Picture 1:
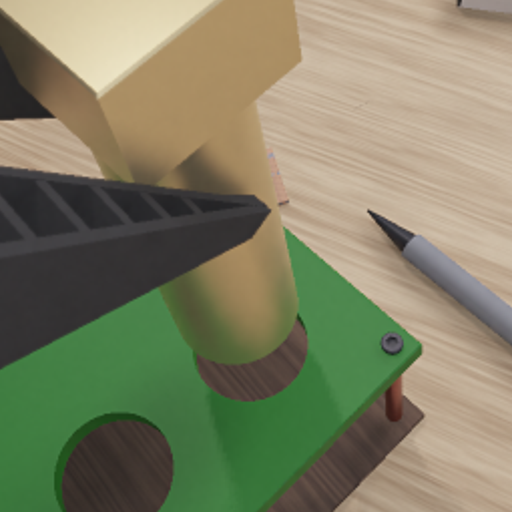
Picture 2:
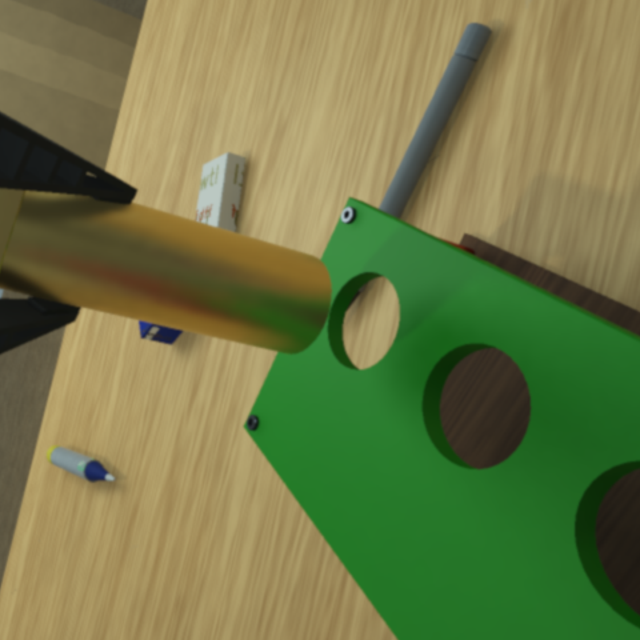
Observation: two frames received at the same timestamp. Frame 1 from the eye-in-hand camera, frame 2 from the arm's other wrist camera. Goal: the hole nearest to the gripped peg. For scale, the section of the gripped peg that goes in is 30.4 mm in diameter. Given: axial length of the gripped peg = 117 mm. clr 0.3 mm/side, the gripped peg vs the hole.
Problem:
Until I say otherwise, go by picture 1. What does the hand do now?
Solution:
It's lined up and straight, so guide it straight in.
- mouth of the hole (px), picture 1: (249, 344)
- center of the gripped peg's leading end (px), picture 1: (236, 305)
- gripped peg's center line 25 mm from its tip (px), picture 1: (219, 258)
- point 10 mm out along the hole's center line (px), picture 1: (244, 329)
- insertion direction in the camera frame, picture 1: [0.16, 0.55, 0.82]
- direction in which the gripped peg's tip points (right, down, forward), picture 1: [0.16, 0.55, 0.82]
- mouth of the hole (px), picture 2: (361, 320)
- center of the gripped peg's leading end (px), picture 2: (296, 303)
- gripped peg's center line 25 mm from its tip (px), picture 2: (225, 285)
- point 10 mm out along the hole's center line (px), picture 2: (335, 313)
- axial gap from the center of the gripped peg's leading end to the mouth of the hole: 24.6 mm
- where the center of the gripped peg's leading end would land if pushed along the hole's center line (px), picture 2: (360, 320)
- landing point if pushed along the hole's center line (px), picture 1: (249, 344)
